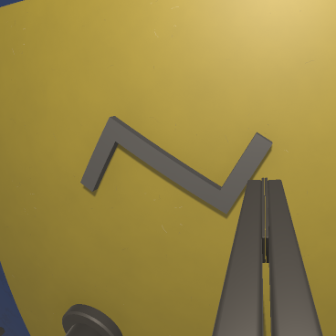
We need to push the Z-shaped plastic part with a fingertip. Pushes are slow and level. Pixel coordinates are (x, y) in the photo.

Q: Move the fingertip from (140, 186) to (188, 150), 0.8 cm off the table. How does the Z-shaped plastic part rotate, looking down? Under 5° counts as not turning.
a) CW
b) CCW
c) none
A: c
